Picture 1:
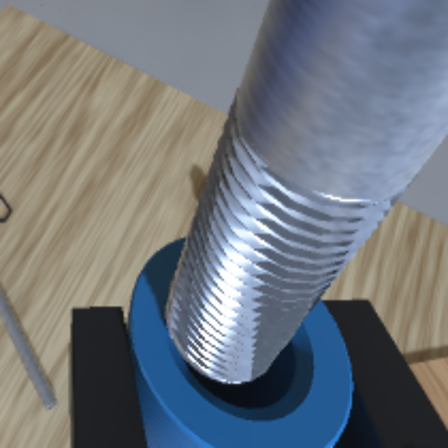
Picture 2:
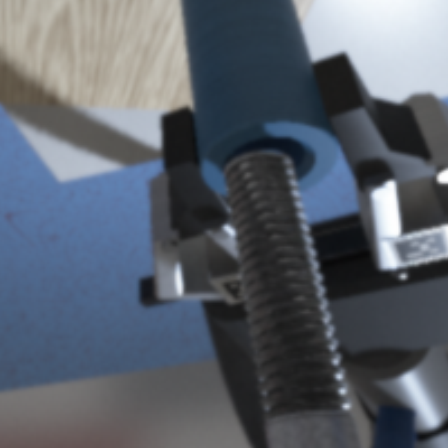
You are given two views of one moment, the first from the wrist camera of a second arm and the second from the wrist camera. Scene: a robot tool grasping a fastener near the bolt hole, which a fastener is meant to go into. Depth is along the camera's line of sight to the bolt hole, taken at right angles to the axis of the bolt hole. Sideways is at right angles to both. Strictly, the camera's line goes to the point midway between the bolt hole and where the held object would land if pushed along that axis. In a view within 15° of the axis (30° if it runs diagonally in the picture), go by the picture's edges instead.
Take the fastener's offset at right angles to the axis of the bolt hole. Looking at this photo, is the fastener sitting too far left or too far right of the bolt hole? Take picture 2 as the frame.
It's sitting too far left.
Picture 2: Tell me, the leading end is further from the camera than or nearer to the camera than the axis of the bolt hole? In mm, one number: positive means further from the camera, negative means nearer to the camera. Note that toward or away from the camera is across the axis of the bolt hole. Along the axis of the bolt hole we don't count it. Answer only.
-1
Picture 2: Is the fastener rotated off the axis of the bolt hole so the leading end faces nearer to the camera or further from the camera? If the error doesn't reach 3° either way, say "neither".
nearer
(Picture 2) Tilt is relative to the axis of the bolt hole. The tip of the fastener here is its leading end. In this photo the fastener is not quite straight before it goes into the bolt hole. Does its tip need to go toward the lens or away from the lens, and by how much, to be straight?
Away from the lens, 5°
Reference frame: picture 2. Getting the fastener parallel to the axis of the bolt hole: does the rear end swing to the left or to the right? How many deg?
0°
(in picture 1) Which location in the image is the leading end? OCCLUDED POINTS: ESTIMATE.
(217, 322)
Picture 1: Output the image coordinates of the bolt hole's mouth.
(236, 334)
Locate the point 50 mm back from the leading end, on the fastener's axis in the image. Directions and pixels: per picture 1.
(313, 140)
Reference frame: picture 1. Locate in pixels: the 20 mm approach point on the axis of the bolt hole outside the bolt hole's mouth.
(265, 268)
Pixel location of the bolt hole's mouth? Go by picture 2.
(268, 164)
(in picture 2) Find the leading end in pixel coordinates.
(257, 167)
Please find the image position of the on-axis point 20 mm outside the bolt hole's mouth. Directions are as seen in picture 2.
(285, 243)
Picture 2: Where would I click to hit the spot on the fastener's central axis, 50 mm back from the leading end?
(305, 404)
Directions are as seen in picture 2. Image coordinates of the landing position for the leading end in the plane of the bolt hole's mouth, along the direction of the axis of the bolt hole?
(256, 164)
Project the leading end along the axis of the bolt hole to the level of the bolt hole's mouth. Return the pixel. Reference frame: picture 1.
(217, 324)
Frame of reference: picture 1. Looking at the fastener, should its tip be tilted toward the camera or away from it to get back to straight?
toward
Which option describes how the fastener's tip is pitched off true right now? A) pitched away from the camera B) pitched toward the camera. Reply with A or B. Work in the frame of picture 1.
A
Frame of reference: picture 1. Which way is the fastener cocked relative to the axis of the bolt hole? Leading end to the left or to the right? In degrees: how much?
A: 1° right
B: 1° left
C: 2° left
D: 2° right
C
